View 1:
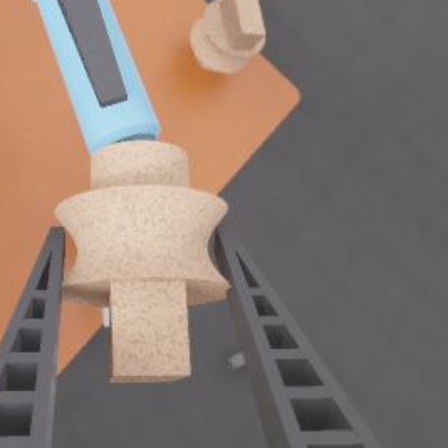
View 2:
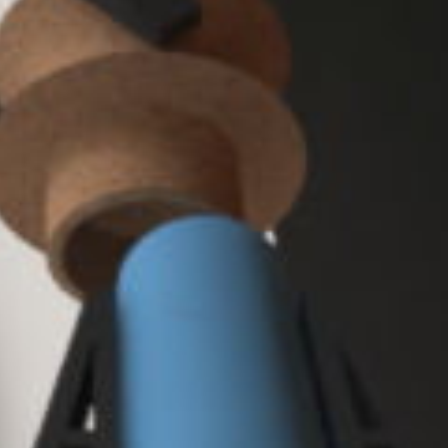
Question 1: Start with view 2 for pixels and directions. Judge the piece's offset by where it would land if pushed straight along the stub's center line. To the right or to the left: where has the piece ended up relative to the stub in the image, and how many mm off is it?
To the left, 7 mm

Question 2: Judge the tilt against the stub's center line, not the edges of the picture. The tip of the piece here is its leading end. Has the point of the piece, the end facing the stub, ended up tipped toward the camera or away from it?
Away from it

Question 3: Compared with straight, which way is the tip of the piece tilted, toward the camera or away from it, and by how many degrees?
Away from the camera, 18°
